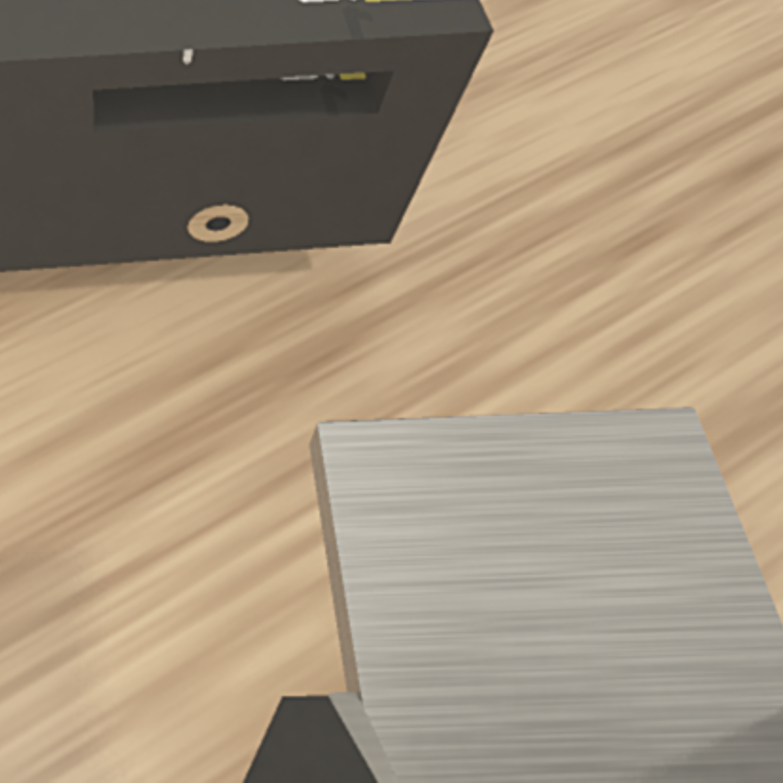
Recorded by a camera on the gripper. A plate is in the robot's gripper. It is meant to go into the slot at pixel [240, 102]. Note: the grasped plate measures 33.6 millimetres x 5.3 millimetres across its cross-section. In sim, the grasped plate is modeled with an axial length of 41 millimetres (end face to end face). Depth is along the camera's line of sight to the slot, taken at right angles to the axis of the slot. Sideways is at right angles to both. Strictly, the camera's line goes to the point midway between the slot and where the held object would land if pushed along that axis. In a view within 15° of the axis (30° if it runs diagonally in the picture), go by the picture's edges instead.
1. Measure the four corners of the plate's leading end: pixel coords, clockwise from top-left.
[317, 420], [693, 405], [664, 428], [308, 442]

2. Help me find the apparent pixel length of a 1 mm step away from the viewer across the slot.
5.6

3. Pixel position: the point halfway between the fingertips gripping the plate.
[573, 761]

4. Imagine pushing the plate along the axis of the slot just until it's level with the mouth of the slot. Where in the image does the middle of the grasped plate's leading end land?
[375, 82]

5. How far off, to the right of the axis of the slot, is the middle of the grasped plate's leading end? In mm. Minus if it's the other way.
15.6

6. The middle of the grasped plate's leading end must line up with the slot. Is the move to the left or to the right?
left

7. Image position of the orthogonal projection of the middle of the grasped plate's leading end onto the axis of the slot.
[320, 446]

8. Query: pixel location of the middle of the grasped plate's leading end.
[494, 424]

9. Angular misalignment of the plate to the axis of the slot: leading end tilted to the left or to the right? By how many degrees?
right, 4°

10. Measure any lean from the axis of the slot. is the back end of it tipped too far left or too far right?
left

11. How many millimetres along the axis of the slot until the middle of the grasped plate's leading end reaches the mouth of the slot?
43.7 mm

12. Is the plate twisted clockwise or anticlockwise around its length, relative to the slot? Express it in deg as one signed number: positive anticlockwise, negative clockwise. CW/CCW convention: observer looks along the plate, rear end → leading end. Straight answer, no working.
3

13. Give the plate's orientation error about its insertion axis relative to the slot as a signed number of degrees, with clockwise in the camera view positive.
-3°

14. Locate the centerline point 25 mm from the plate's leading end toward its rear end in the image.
[577, 727]

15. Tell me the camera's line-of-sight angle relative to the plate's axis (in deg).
70°
